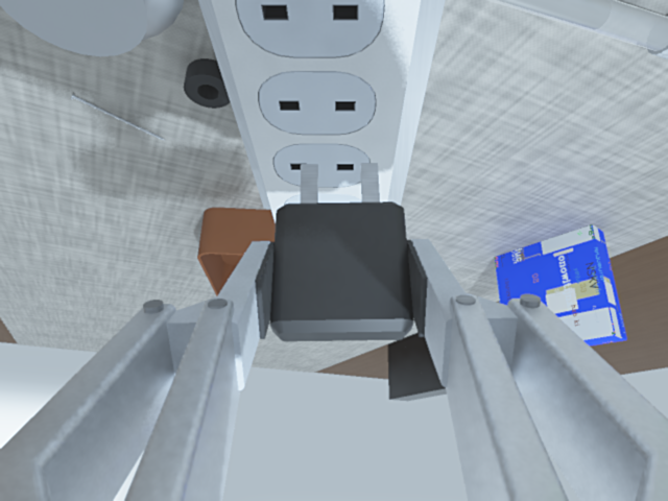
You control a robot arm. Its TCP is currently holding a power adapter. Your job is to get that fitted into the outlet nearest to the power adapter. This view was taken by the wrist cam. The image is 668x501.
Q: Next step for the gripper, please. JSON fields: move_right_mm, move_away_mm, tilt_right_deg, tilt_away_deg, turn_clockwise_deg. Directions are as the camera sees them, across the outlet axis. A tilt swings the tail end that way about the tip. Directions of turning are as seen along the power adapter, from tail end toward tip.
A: {"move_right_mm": -9.1, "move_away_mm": 0.1, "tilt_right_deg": -2, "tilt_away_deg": 3, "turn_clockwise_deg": 0}

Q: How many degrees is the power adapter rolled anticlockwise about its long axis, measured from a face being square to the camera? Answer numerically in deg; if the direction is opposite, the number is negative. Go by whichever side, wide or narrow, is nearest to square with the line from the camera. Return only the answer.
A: 0

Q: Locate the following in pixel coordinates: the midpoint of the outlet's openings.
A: (317, 105)

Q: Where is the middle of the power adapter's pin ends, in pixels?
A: (339, 165)

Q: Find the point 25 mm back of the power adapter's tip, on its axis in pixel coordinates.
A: (340, 224)

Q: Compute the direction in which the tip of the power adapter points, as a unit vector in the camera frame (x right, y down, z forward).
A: [-0.01, -0.90, 0.44]

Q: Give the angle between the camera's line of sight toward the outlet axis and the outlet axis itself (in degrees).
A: 50

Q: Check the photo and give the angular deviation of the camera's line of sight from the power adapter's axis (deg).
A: 53

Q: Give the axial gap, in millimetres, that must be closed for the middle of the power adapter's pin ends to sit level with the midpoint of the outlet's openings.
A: 27.5 mm

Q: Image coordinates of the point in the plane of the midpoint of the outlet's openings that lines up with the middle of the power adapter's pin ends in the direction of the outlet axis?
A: (340, 106)

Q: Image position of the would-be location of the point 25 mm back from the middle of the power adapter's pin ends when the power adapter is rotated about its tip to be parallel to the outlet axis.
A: (338, 226)

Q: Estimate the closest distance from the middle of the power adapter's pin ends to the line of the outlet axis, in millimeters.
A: 9.1
